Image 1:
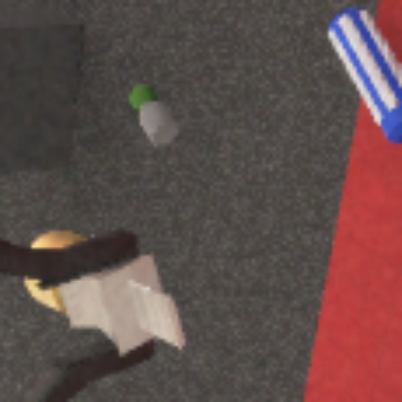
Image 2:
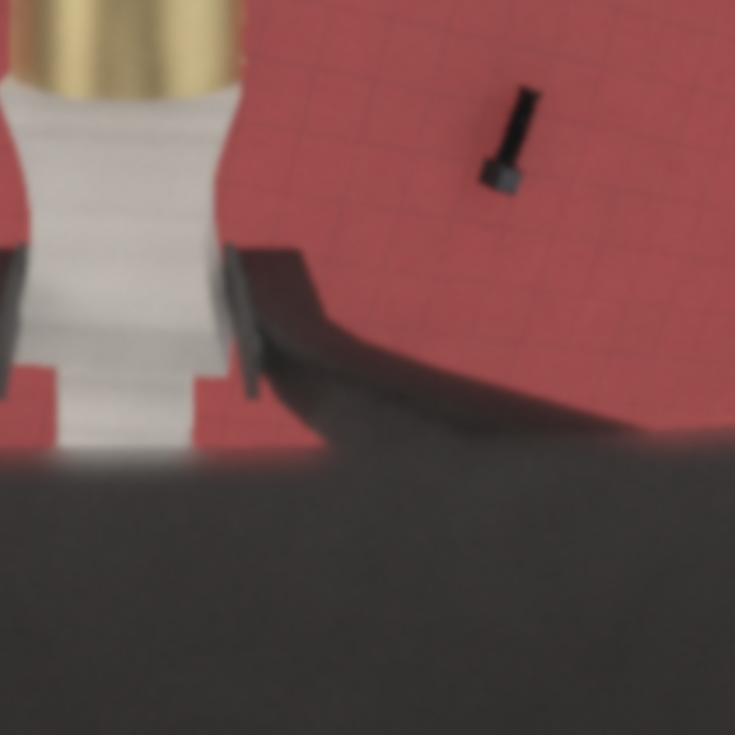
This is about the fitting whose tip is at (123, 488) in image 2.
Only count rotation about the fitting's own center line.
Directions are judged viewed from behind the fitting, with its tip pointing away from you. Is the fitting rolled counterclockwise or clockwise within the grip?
Clockwise
